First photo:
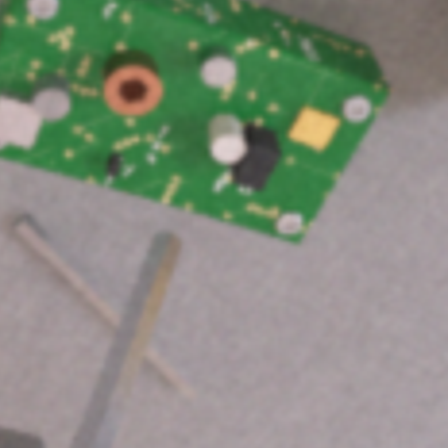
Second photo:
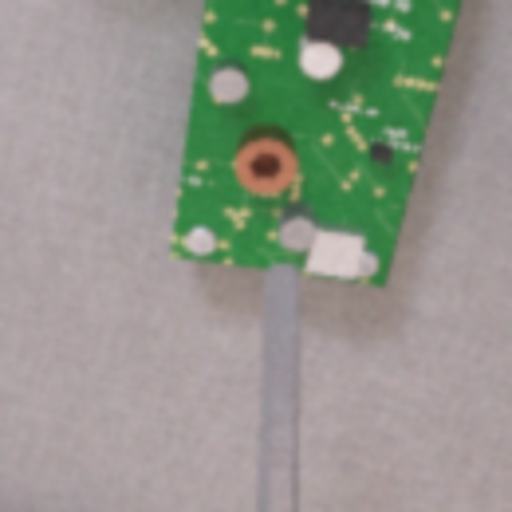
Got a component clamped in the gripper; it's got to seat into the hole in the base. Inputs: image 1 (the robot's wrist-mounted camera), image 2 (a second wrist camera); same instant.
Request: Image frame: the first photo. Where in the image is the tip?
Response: [167, 242]
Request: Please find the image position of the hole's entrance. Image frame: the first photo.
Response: [133, 91]
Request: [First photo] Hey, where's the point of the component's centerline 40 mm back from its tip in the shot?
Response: [105, 406]
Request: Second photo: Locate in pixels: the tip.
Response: [283, 273]
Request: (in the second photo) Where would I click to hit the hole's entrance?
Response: [266, 167]
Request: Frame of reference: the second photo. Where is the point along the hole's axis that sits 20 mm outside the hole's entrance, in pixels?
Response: [265, 222]
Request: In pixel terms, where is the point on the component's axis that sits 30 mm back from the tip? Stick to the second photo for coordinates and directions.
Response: [279, 450]
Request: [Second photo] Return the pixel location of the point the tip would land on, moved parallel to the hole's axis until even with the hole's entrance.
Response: [281, 147]
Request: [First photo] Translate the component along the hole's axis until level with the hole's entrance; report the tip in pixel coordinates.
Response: [150, 106]
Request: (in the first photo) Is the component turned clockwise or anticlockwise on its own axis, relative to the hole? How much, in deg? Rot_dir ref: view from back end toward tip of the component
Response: Hard to tell from this view: somewhere between 26 degrees clockwise and 6 degrees anticlockwise. A closer look or another angle would help.
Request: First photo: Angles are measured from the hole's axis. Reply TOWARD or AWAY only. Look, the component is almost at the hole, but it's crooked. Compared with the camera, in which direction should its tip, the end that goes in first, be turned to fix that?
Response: TOWARD
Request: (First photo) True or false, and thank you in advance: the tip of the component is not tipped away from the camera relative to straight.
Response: False
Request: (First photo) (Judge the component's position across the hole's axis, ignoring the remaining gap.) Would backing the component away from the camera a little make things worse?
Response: Yes
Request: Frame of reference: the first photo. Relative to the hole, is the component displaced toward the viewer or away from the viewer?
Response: Away from the viewer
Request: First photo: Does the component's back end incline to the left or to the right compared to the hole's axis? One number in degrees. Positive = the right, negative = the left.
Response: -15
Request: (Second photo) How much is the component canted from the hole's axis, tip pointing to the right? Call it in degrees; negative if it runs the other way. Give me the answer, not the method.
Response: 1
